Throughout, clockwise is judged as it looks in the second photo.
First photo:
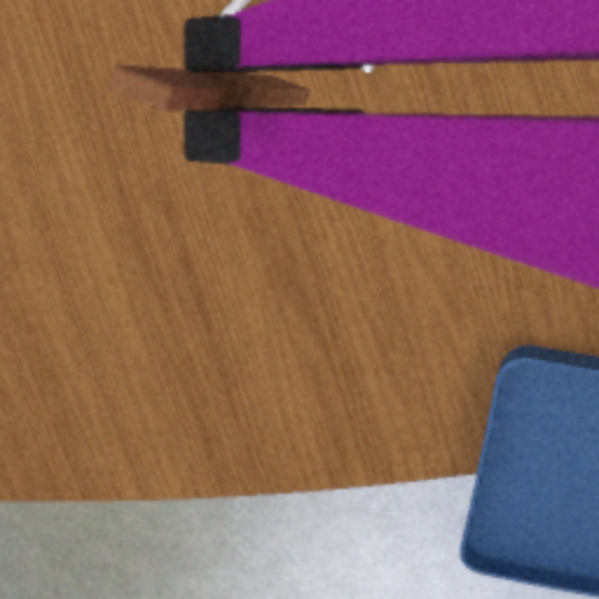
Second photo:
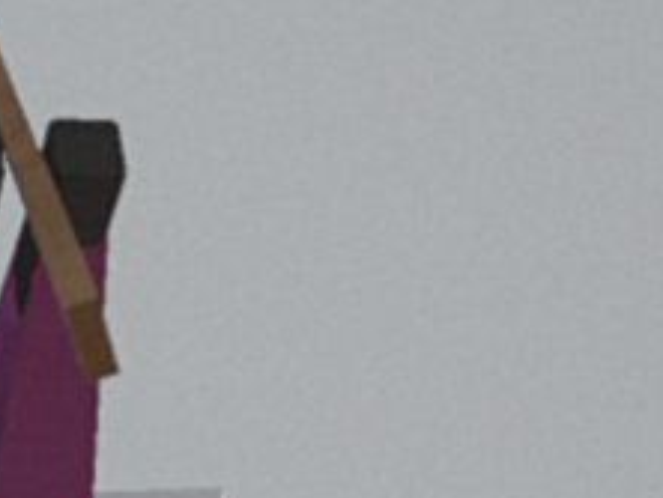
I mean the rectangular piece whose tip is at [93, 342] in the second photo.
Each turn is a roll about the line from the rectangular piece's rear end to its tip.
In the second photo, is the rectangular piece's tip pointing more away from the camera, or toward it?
toward
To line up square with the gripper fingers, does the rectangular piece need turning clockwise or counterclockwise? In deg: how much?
clockwise, 19°
